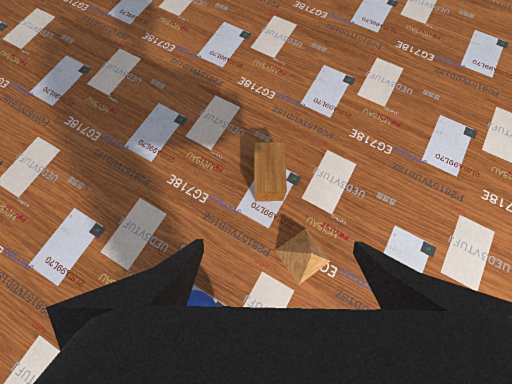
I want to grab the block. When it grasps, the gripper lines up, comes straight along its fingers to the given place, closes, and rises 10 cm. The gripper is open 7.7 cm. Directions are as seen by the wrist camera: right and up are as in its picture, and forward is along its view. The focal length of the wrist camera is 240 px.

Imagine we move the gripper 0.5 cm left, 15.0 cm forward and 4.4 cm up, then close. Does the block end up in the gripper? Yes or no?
Yes

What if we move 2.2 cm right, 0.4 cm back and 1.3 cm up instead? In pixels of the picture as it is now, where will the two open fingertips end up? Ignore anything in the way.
(245, 219) and (400, 221)

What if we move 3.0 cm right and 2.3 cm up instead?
(262, 199) and (412, 201)

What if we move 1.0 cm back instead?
(199, 249) and (362, 251)

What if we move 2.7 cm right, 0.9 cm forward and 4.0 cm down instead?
(256, 312) and (396, 315)
